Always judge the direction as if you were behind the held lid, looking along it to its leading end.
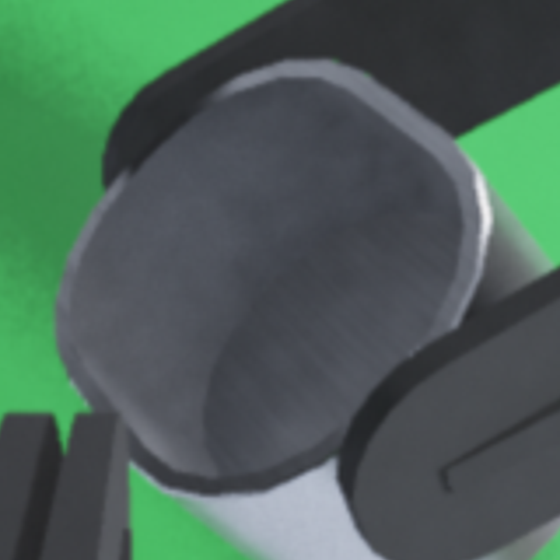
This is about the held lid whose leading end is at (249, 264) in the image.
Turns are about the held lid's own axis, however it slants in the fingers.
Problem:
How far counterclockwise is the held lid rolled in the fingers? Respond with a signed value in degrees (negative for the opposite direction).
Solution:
-3
